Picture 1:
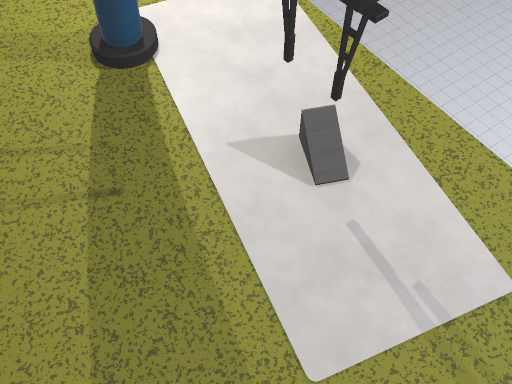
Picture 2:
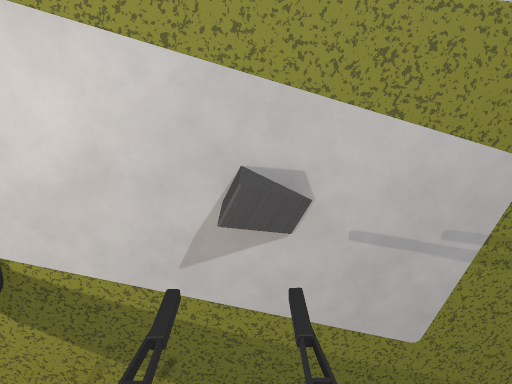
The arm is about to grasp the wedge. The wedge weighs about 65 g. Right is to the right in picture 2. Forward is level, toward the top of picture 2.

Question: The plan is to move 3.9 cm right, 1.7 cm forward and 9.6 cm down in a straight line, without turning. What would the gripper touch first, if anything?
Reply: The wedge
